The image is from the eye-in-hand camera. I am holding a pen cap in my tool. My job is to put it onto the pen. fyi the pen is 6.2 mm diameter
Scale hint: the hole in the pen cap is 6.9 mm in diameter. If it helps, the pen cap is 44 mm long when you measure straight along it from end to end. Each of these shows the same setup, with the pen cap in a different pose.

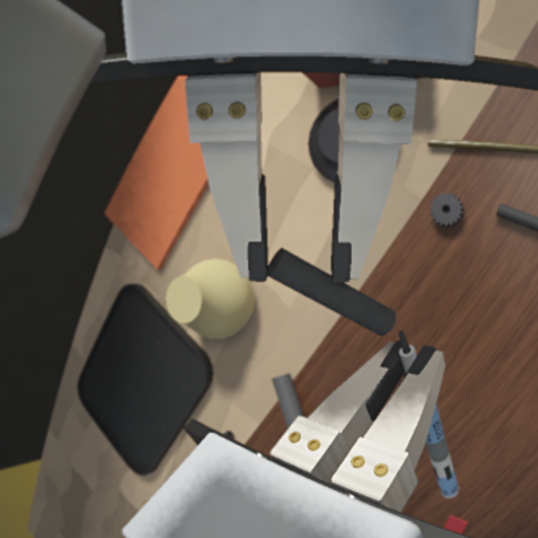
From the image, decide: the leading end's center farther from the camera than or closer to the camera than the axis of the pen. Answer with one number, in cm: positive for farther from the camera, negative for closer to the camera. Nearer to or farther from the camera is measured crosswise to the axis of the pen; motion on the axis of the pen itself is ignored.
+0.03
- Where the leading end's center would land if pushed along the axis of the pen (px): [391, 335]
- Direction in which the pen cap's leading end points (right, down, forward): [0.83, 0.46, 0.31]

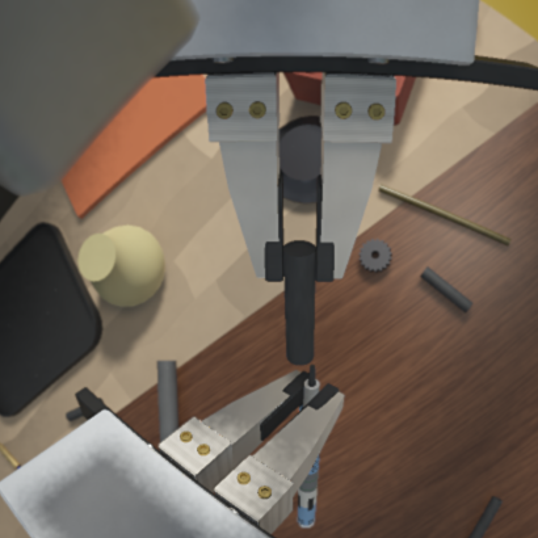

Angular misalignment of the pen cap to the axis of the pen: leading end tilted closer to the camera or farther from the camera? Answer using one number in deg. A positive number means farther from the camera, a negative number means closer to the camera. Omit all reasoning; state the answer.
0

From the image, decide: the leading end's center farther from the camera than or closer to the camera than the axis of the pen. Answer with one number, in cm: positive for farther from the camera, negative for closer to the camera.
+0.21
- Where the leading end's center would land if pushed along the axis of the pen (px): [300, 361]
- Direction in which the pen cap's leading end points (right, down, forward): [0.01, 0.83, 0.55]

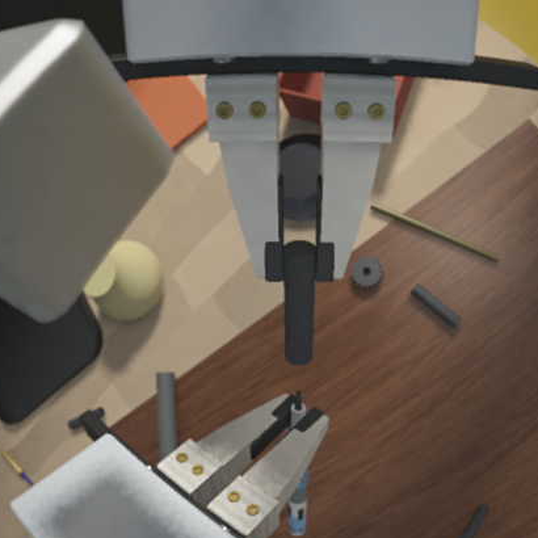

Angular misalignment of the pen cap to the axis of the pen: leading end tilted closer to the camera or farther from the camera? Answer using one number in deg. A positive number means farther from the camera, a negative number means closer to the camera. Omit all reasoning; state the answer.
0

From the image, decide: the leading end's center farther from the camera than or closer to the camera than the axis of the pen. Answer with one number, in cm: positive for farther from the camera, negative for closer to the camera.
0.00
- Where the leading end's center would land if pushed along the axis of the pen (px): [298, 392]
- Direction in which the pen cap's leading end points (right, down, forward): [0.00, 0.83, 0.55]

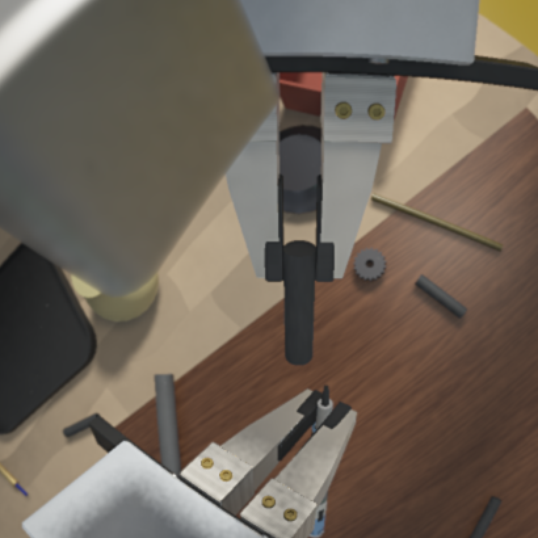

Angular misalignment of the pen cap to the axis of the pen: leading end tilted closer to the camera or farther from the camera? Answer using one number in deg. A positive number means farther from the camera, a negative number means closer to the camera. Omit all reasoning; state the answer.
0

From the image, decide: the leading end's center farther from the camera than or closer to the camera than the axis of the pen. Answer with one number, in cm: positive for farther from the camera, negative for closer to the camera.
+0.48
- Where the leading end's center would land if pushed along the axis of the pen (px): [298, 376]
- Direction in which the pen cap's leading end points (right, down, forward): [0.00, 0.83, 0.55]

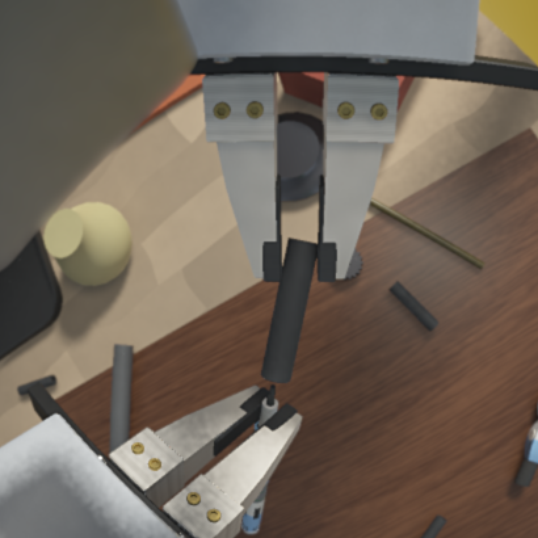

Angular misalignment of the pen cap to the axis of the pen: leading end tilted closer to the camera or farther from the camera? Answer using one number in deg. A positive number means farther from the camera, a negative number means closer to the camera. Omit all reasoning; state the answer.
-31

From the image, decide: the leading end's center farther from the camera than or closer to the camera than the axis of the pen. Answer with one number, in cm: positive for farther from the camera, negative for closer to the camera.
-0.54
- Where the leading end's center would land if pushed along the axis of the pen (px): [272, 398]
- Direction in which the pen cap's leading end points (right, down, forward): [-0.20, 0.98, 0.07]

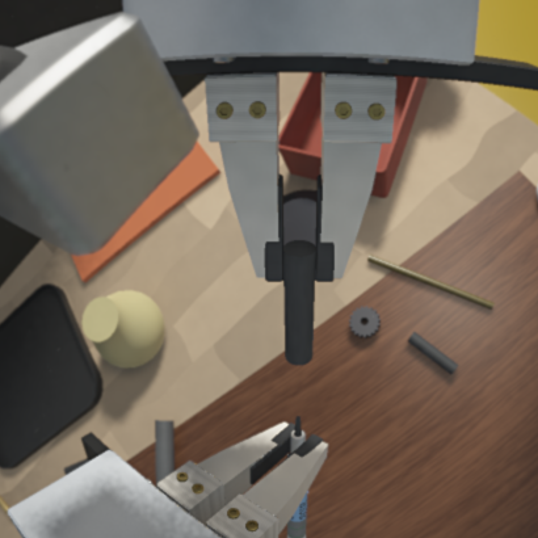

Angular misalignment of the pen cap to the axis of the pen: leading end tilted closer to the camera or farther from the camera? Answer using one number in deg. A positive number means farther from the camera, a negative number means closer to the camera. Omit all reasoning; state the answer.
+9

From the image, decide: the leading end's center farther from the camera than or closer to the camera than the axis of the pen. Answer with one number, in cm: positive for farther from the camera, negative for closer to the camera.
0.00
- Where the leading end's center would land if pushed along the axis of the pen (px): [298, 417]
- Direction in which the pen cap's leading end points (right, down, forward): [0.00, 0.83, 0.55]

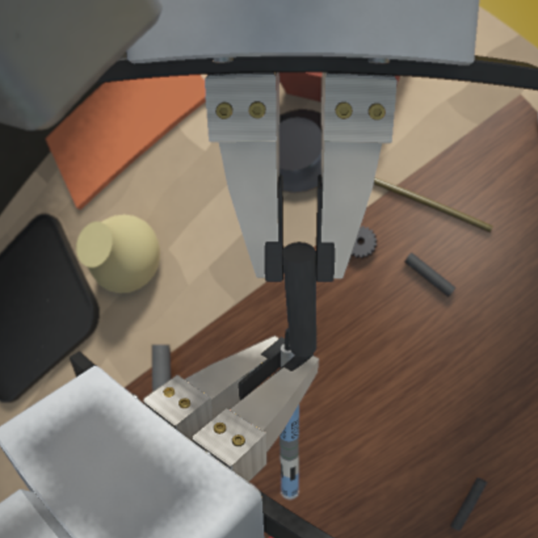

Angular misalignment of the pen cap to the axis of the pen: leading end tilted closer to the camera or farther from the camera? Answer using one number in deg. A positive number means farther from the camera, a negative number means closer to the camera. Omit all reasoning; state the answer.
+8

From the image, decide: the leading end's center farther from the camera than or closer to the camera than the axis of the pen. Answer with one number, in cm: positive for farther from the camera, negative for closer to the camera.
-1.08
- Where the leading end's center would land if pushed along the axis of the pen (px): [303, 349]
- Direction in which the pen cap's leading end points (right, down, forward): [0.04, 0.75, 0.66]

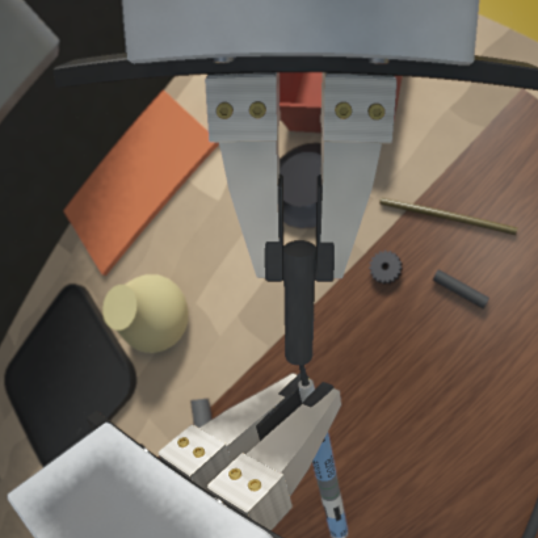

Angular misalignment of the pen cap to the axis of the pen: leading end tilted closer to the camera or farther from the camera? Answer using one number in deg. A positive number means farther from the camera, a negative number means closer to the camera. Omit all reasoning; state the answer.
+7

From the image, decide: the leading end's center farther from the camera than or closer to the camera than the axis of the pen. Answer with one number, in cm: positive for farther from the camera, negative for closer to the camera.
-0.13
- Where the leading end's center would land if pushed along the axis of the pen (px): [301, 367]
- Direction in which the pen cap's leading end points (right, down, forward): [0.00, 0.83, 0.55]
